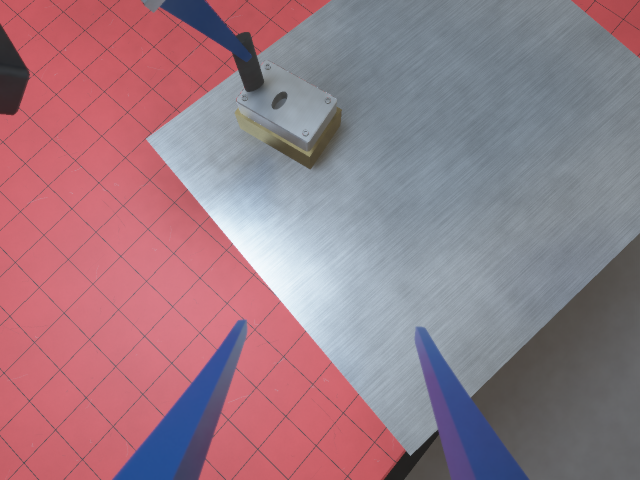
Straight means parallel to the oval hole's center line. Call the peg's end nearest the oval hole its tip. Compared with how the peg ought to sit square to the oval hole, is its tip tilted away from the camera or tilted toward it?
Toward it
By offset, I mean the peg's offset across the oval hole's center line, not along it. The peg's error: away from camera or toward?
Away from the camera.
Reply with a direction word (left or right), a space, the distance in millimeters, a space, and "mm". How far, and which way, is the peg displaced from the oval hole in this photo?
left 15 mm
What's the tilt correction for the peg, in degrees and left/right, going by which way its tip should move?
3° left
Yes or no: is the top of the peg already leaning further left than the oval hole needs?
yes
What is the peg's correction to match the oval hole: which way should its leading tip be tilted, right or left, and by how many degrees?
Left, 3 degrees
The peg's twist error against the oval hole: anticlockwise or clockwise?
The twist error is clockwise.
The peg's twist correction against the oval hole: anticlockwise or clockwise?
The twist correction is anticlockwise.
